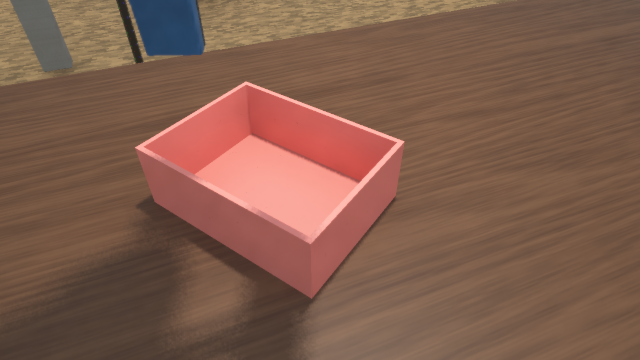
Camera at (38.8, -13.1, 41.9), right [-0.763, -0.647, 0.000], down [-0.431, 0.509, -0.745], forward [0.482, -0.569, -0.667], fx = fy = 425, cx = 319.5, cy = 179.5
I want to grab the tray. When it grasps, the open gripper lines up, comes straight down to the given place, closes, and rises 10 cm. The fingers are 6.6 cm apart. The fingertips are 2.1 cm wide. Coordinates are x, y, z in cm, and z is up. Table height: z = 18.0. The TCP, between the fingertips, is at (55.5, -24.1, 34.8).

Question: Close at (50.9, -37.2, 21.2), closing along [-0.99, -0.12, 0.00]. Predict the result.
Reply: The fingers miss it, and close on air.
